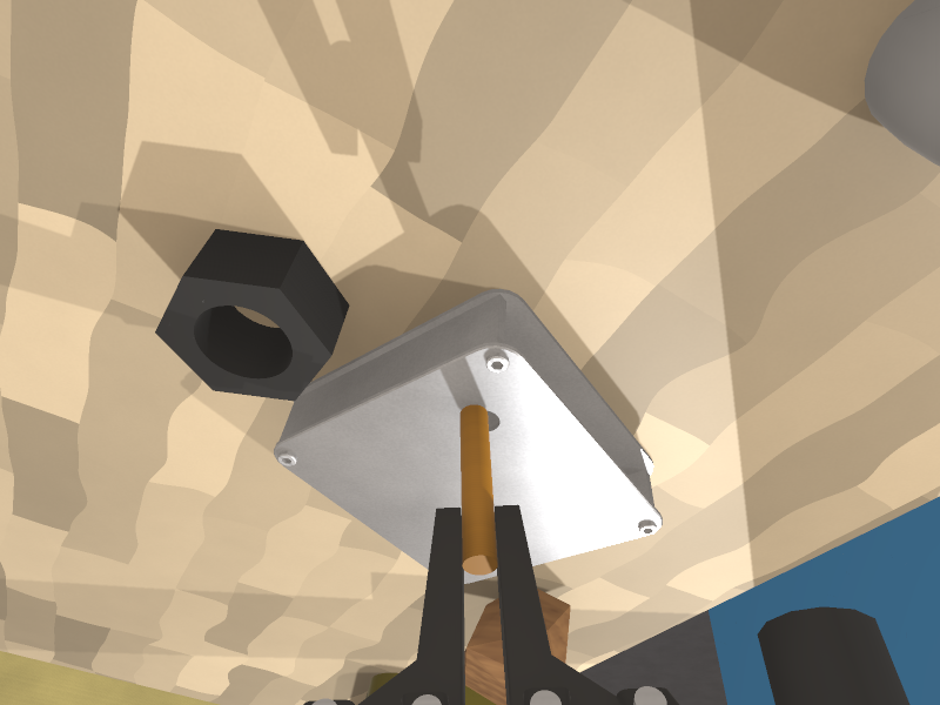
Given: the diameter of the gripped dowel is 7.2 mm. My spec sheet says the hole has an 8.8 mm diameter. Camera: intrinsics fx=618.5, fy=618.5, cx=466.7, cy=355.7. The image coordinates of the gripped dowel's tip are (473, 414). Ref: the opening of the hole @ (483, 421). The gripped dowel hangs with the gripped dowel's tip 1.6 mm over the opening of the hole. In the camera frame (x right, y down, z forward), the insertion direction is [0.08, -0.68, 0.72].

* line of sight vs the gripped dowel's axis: 45 degrees
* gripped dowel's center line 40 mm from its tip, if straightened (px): (459, 557)
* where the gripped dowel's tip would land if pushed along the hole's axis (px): (474, 410)
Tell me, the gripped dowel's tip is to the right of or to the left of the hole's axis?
left
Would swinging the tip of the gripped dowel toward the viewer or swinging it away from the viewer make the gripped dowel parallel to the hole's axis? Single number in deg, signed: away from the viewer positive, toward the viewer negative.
-5
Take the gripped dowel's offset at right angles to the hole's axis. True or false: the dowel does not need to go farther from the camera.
False
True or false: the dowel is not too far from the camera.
True
